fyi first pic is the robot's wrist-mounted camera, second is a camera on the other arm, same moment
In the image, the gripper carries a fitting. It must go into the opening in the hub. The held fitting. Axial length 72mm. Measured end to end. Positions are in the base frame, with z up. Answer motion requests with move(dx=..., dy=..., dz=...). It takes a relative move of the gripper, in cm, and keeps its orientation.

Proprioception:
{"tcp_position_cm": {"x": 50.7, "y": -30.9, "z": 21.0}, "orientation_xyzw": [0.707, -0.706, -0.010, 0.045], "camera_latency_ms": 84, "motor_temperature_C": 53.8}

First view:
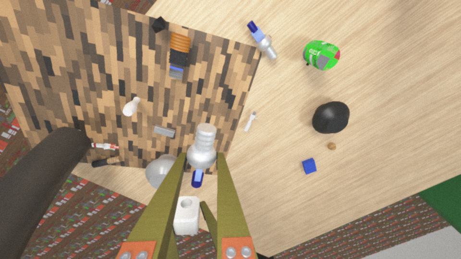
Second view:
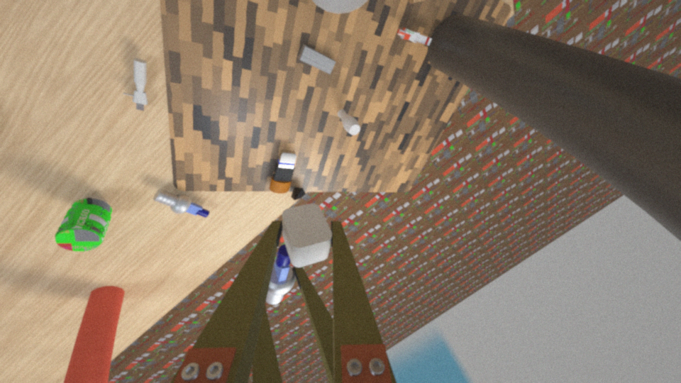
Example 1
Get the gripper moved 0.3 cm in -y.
move(dx=0.0, dy=-0.3, dz=0.0)
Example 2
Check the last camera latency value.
84 ms
